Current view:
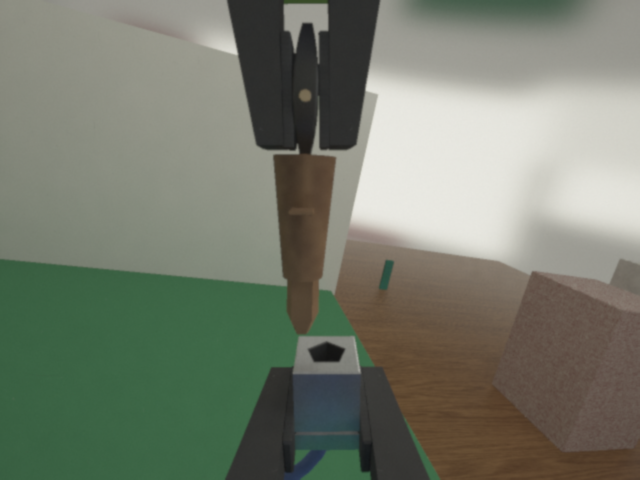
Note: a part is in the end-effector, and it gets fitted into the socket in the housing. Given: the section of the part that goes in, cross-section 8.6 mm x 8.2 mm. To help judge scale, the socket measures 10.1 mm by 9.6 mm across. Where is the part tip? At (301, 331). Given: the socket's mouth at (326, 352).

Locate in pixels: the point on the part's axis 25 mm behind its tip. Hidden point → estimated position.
(303, 240)
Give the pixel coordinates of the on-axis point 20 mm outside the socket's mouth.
(326, 283)
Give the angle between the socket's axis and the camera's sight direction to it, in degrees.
57
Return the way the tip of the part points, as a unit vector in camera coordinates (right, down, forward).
[-0.03, 0.98, 0.18]
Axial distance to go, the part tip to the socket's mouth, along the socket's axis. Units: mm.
6.2 mm
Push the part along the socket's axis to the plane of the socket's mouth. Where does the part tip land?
(302, 352)
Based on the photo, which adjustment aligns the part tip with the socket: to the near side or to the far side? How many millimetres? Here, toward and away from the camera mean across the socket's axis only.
0.4 mm to the near side
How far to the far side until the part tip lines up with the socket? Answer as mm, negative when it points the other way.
-0.4
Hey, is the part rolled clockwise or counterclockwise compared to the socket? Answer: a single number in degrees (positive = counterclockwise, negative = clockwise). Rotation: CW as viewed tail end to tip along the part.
1
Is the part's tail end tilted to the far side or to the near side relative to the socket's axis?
Far side
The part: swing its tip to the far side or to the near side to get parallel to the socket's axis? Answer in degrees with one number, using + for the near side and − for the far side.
-2
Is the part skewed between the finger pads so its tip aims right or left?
Left
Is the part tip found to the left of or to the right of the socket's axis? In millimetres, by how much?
6.6 mm left
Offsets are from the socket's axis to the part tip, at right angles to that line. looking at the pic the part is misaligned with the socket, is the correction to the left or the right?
to the right
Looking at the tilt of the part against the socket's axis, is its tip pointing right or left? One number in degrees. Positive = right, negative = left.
-2
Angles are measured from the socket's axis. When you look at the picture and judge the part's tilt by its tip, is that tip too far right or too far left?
The tip is too far left.
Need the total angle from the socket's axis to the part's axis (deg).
3
